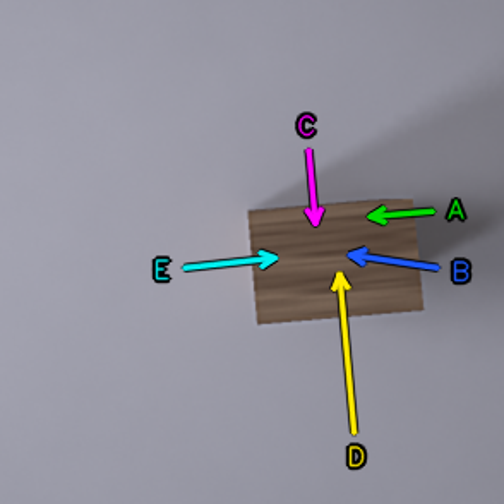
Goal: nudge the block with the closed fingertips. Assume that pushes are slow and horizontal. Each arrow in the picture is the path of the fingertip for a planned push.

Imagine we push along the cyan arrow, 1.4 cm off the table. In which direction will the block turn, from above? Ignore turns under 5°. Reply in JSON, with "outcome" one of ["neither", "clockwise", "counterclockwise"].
{"outcome": "neither"}
